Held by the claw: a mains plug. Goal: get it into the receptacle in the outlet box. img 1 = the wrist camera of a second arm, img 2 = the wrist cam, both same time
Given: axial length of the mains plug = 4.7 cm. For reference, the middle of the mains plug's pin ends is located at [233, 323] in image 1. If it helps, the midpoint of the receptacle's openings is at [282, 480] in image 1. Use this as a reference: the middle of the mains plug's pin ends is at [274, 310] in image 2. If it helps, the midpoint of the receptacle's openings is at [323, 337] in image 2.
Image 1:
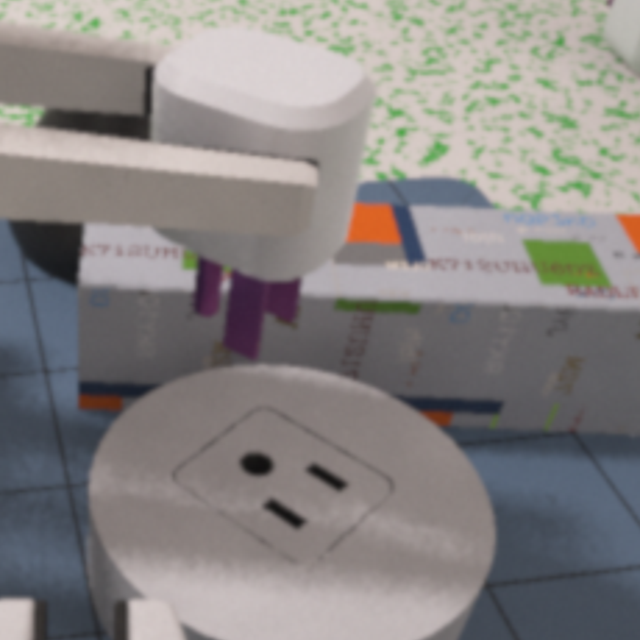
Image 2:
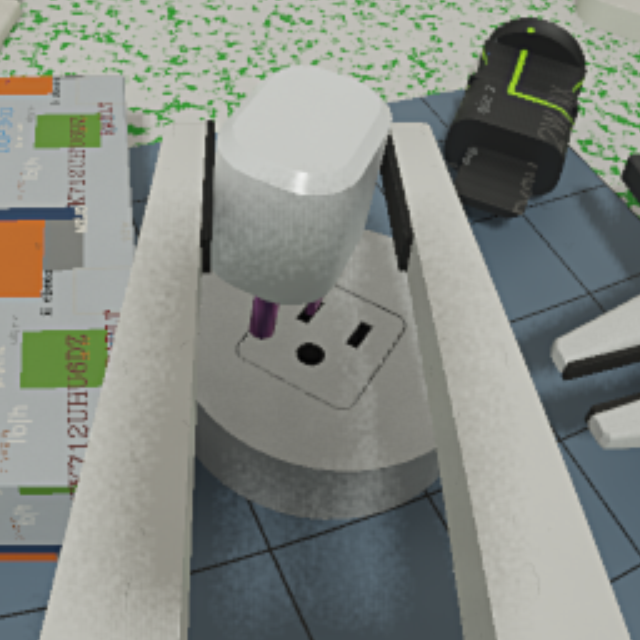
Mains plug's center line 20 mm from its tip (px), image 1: [245, 225]
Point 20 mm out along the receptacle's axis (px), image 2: [336, 276]

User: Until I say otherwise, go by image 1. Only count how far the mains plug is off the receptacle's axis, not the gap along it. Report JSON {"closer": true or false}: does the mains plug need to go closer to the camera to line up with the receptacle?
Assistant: {"closer": true}

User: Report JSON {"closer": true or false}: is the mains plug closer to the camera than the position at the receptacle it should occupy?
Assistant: {"closer": false}

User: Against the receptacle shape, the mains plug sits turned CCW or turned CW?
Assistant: CCW

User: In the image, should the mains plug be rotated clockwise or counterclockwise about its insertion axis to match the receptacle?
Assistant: clockwise
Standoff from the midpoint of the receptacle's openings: 23.5 mm
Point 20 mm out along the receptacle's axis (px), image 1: [300, 397]

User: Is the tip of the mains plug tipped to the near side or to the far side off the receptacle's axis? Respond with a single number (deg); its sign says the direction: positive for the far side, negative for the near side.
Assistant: +1.5

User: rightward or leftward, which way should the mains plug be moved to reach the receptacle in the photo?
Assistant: rightward

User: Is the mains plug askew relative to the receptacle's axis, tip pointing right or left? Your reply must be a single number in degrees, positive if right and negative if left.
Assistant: +0.7

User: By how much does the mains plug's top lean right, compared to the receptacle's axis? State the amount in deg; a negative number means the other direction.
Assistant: -0.7
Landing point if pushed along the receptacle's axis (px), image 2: [263, 381]
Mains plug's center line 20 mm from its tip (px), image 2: [287, 237]
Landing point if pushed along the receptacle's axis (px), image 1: [220, 421]

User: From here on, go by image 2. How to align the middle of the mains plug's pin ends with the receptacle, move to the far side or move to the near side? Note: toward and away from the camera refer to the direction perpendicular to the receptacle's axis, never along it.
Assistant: Far side
